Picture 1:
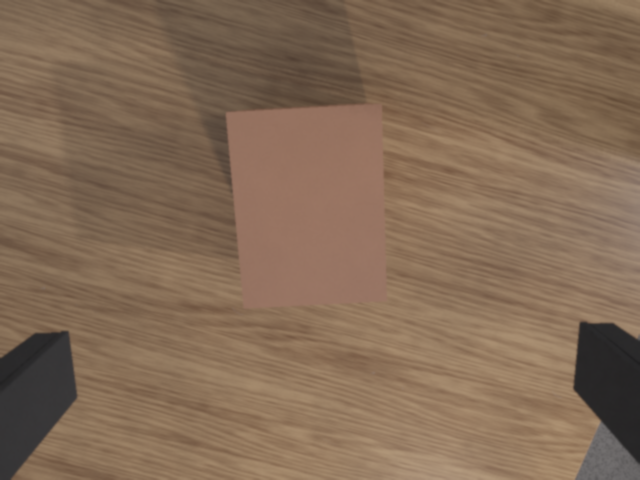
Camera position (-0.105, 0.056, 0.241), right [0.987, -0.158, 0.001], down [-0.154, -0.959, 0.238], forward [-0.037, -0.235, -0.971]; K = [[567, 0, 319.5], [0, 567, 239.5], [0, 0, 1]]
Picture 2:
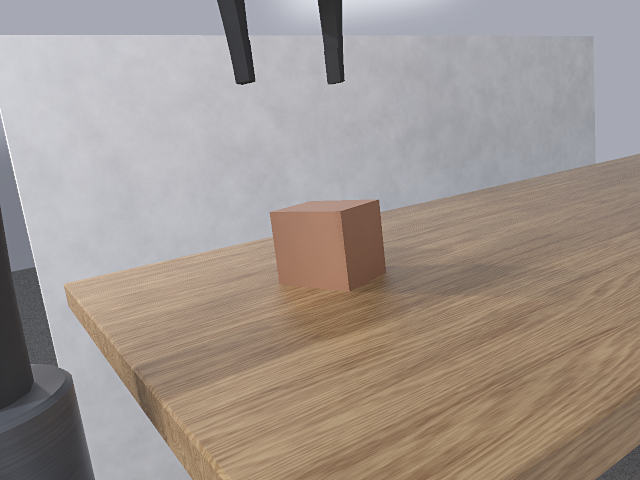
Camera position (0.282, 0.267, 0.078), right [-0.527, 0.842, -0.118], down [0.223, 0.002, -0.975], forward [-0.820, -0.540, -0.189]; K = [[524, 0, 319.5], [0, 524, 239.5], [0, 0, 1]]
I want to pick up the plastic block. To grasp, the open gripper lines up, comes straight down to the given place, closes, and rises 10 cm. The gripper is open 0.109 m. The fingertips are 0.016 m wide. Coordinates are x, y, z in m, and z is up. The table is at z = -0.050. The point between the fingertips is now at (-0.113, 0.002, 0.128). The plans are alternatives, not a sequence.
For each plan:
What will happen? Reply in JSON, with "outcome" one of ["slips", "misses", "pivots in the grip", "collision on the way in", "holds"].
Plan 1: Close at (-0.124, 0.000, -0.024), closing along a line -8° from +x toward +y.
{"outcome": "holds"}
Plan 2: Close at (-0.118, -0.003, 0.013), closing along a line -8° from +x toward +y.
{"outcome": "holds"}
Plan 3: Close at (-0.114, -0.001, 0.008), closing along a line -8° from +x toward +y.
{"outcome": "holds"}
